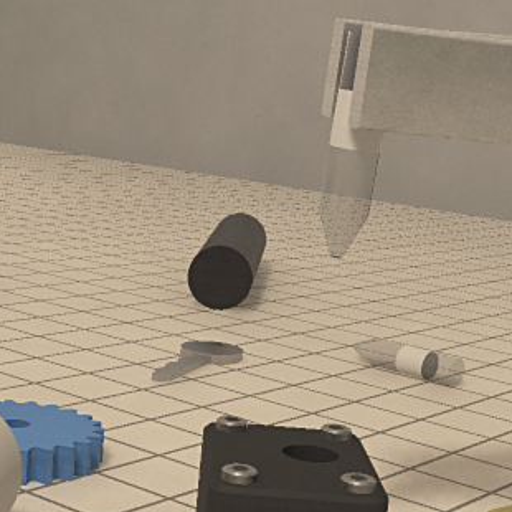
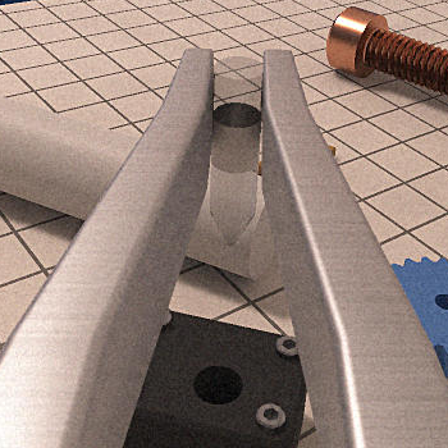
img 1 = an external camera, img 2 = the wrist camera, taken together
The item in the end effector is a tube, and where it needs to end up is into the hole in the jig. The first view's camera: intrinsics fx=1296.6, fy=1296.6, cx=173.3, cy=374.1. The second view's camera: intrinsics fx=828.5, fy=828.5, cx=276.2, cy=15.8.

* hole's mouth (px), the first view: (310, 453)
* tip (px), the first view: (335, 256)
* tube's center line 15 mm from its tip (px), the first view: (350, 175)
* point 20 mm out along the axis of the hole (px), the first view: (322, 351)
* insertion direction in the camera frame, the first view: [-0.08, 0.97, 0.24]
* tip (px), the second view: (231, 242)
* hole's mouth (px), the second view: (218, 384)
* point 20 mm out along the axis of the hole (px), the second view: (224, 311)
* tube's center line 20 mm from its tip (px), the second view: (235, 159)
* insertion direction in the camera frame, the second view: [-0.09, 0.93, 0.36]
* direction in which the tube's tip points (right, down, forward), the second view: [-0.06, 0.91, 0.41]
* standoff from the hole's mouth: 37.8 mm
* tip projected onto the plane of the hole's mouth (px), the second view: (218, 386)
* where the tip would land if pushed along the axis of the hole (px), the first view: (313, 453)
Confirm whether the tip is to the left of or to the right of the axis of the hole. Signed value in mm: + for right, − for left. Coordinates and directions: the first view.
+0.5
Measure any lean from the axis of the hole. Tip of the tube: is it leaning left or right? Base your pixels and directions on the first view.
Left.
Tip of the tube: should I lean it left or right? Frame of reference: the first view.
Right.
